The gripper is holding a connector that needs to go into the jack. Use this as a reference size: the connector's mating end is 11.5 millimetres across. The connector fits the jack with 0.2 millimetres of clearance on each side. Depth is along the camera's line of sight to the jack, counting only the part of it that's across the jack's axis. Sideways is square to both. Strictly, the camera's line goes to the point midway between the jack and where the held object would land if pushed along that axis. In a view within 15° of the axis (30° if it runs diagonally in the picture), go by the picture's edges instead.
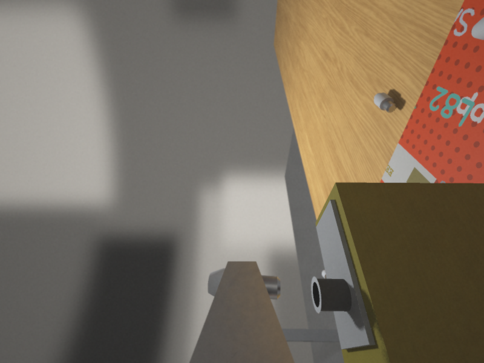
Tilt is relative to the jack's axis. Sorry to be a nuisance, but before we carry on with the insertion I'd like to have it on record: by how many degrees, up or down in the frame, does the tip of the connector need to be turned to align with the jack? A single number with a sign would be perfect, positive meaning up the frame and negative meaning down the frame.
+3°
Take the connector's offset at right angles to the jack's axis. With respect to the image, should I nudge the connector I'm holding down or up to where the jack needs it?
down
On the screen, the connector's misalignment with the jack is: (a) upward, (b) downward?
(a) upward
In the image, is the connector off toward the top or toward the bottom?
Top
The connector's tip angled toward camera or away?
toward
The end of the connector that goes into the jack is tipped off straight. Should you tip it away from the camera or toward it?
away
